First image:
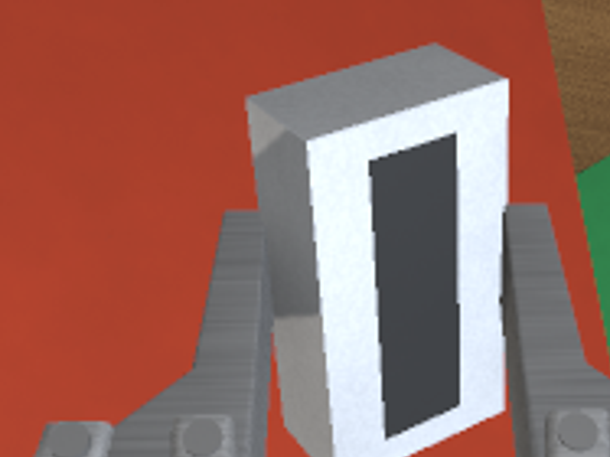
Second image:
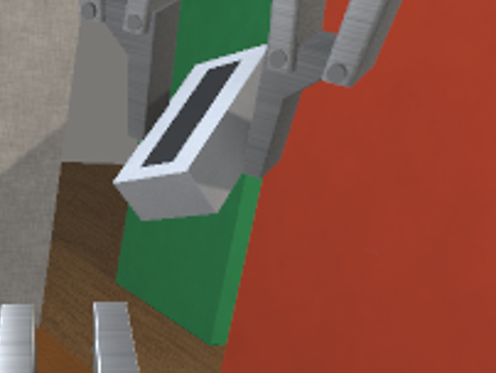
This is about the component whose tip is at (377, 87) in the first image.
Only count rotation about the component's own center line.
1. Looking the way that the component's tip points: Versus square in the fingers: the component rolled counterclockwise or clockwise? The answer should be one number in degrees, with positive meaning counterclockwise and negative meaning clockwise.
-32
